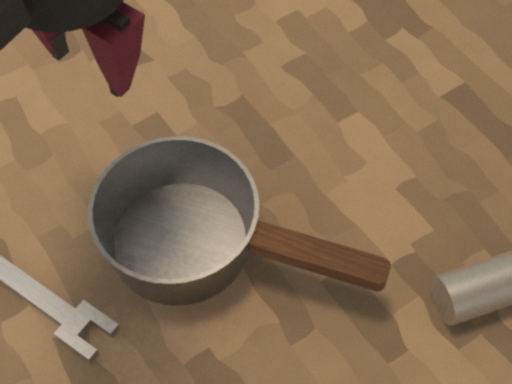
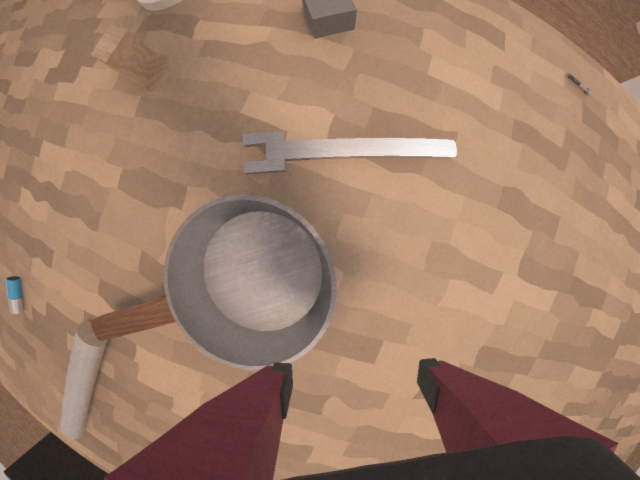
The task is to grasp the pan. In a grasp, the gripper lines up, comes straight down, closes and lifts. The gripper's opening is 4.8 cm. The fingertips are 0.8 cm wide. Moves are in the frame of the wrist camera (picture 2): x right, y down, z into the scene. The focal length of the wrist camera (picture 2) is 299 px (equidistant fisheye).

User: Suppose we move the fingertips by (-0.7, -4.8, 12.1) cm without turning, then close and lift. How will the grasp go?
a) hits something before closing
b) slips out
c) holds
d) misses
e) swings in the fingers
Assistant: e
